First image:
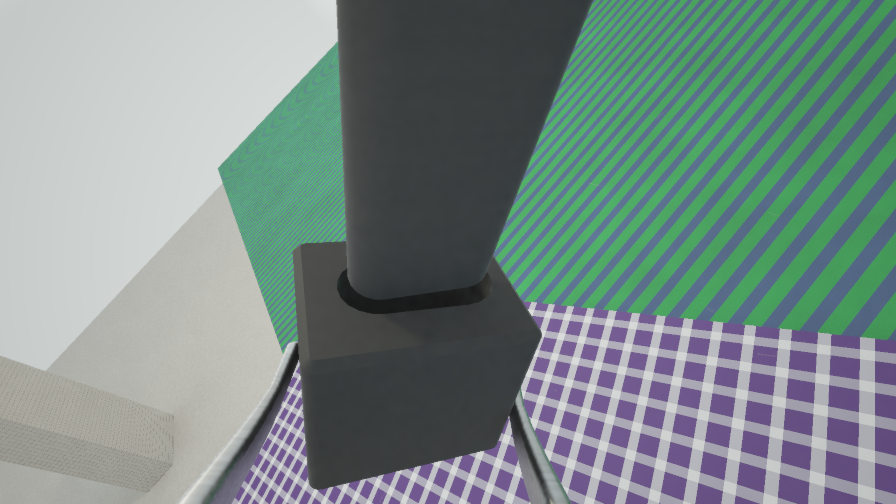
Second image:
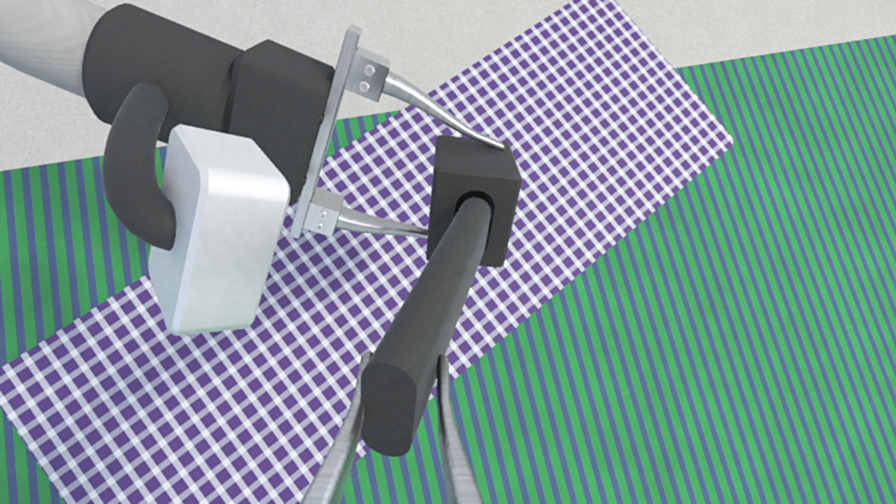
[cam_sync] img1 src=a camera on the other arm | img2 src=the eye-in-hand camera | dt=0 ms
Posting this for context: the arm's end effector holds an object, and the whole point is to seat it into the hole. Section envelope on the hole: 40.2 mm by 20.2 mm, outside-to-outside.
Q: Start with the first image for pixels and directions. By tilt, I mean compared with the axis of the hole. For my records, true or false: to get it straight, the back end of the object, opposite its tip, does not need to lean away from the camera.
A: False
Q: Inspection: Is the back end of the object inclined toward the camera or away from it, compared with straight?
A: The back end is inclined 15° toward the camera.
